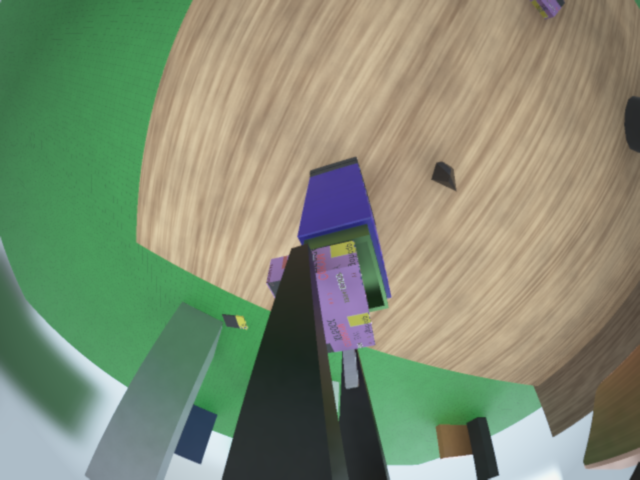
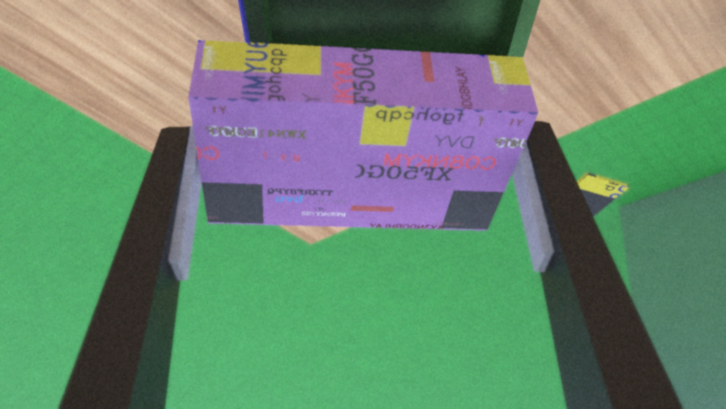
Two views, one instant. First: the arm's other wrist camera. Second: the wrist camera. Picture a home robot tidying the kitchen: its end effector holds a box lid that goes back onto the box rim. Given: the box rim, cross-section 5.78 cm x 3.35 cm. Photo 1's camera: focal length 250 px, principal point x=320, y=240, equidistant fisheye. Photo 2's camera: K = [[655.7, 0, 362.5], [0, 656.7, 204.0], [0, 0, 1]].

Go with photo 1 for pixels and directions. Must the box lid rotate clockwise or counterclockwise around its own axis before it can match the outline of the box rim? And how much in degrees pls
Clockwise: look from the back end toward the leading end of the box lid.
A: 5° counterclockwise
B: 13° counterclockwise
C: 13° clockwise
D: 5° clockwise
A
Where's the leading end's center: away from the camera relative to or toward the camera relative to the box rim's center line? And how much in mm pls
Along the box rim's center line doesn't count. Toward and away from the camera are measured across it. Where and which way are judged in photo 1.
toward, 4.4 mm
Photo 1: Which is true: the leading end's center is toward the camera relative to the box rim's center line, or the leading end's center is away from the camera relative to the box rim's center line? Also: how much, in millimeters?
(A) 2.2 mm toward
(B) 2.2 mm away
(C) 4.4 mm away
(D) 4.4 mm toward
D
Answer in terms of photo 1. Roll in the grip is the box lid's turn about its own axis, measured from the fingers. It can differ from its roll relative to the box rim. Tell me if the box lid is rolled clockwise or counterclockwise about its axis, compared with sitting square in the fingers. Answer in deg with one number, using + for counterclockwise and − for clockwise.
-5
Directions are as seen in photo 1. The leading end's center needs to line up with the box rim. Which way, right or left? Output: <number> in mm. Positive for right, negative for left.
11.8
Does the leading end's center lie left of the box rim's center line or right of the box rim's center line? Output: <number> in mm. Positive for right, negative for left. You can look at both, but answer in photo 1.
-11.8
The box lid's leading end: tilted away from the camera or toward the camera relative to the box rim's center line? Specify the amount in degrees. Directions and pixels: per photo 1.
away, 1°
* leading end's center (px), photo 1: x=328, y=296
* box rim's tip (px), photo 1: x=350, y=283
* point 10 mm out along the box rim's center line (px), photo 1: x=351, y=297
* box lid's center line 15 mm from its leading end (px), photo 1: x=329, y=320
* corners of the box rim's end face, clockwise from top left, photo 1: x=302, y=251, x=369, y=234, x=388, y=308, x=336, y=318
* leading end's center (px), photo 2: x=355, y=117
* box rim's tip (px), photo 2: x=390, y=38
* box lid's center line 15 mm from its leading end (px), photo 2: x=358, y=172
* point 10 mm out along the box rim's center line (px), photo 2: x=393, y=73
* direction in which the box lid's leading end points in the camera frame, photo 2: [-0.04, -0.80, 0.60]
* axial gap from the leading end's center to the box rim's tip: 12.3 mm
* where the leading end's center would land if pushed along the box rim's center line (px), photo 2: x=354, y=74
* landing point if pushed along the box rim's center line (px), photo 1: x=328, y=278
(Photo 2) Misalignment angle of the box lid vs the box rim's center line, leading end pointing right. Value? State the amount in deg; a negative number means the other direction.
0
